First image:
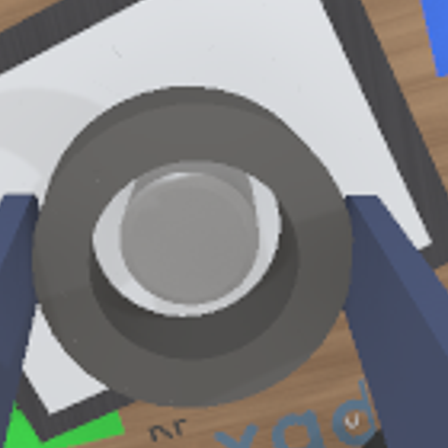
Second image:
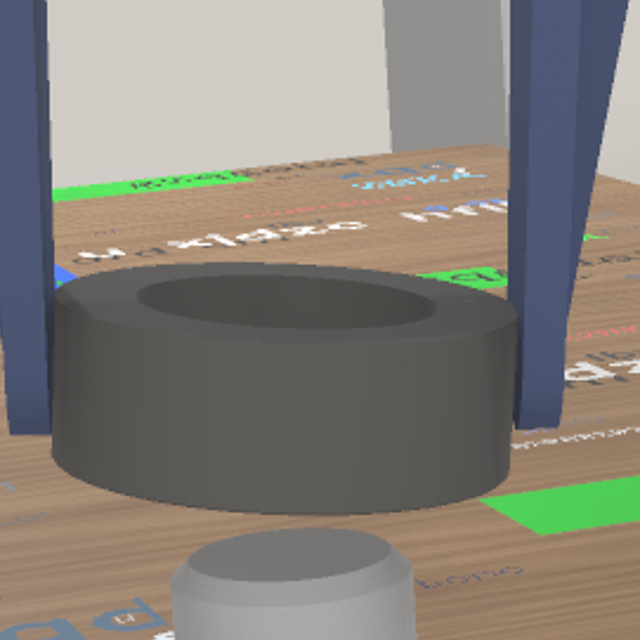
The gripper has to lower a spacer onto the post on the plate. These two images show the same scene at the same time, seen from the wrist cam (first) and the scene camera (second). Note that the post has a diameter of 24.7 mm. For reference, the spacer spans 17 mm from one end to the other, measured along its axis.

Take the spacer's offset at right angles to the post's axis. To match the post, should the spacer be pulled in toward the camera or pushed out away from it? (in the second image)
Pulled in
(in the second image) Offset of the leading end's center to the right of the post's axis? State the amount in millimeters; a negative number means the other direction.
0
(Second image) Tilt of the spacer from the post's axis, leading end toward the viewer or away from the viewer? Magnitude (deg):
0°
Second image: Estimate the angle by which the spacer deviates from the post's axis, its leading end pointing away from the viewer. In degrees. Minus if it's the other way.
0
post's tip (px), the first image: (188,243)
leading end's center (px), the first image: (186,229)
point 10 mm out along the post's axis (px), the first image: (186,263)
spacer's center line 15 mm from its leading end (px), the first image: (193,259)
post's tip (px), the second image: (289,554)
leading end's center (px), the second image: (281,460)
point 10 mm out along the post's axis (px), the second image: (283,458)
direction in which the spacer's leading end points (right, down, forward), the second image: [-0.05, 0.97, 0.22]
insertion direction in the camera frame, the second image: [0.06, 0.97, 0.23]
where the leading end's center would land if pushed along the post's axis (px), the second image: (286,540)
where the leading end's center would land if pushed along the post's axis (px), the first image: (187,214)
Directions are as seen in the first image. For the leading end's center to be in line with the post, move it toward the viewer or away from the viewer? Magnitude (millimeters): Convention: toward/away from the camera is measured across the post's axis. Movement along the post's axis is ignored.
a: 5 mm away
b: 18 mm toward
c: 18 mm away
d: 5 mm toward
a
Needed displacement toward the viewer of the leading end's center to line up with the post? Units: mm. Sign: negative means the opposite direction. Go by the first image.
-5
